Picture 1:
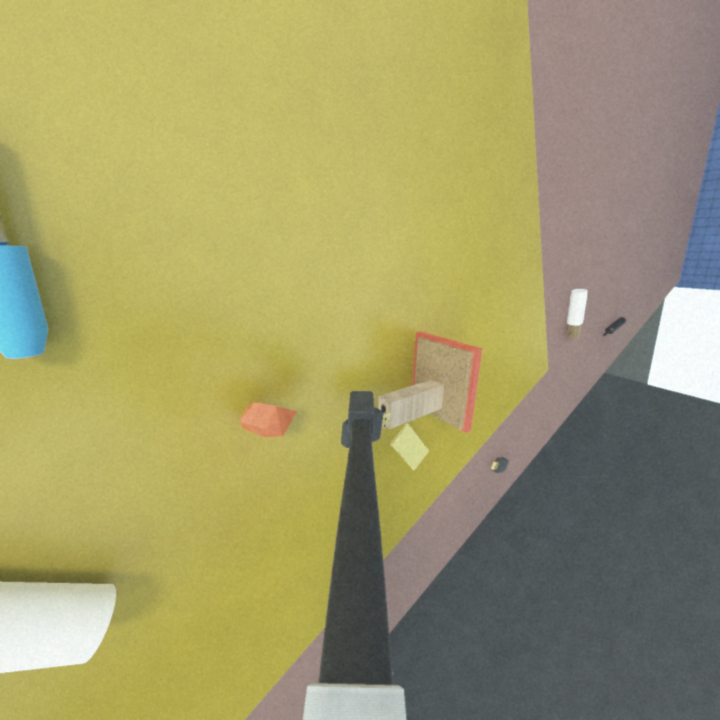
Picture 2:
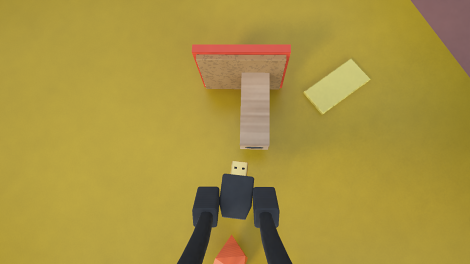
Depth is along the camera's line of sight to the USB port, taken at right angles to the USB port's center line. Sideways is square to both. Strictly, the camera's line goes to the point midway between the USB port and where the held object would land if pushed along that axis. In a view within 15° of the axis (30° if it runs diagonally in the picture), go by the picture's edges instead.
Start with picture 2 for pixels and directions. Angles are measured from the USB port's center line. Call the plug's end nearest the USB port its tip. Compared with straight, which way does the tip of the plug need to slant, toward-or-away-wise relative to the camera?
Toward the camera
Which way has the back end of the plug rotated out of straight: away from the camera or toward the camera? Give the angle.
Toward the camera, 6°
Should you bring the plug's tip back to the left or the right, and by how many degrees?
The left, 5°
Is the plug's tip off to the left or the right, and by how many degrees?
The right, 5°
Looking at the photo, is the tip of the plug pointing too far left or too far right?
It's pointing too far right.
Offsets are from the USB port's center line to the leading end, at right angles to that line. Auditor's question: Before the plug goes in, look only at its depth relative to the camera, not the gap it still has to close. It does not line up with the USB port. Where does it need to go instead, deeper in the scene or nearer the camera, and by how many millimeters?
Deeper in the scene, 16 mm
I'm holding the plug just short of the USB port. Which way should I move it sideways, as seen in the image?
Right.
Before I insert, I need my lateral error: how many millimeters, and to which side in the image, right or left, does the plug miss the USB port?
7 mm, left
